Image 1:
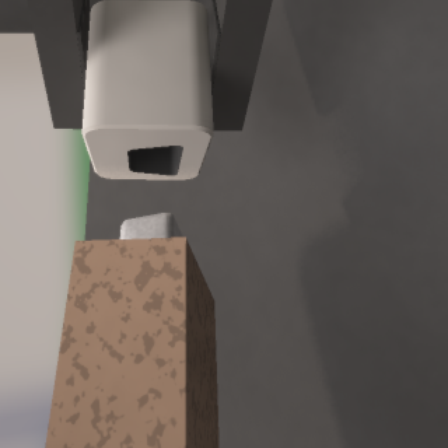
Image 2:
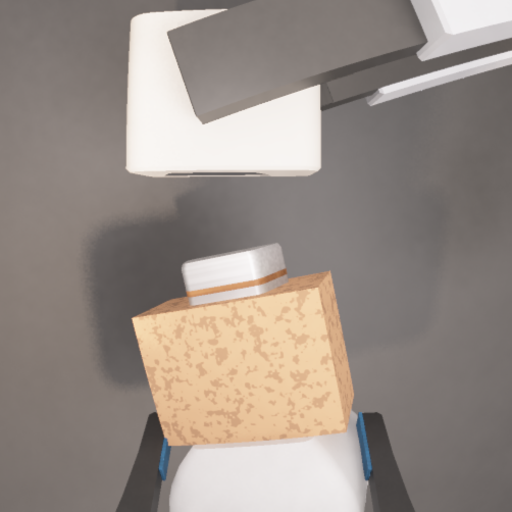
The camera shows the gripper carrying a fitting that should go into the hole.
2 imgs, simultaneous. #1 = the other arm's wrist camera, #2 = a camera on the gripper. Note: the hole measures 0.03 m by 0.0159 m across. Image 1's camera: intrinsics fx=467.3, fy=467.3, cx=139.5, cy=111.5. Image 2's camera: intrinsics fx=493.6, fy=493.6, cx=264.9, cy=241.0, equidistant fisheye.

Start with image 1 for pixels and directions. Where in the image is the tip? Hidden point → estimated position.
[156, 234]
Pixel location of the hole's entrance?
[154, 161]
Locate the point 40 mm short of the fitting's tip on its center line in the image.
[149, 400]
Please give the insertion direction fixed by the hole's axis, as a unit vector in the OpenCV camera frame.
[0.02, -0.91, 0.41]
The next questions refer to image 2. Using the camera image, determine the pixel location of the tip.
[224, 254]
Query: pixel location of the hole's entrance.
[214, 173]
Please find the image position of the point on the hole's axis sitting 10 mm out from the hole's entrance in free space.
[214, 210]
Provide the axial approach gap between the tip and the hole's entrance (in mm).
22 mm
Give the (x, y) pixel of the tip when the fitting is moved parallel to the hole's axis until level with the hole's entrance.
[224, 173]
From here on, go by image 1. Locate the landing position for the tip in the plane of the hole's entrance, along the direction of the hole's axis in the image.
[156, 159]
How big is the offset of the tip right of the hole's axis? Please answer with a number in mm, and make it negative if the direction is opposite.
1
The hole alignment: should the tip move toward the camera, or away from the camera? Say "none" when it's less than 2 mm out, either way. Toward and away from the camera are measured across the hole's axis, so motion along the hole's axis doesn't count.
away
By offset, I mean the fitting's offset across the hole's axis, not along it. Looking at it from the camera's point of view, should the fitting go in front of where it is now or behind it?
behind
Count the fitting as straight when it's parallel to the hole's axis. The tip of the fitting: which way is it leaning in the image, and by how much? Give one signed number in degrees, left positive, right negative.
-2°
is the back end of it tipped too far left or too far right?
left
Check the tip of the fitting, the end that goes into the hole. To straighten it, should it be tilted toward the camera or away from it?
Toward the camera
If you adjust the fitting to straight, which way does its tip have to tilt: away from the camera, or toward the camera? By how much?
Toward the camera, 12 degrees
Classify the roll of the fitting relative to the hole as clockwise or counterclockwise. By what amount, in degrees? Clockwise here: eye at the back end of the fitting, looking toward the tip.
counterclockwise, 14 deg
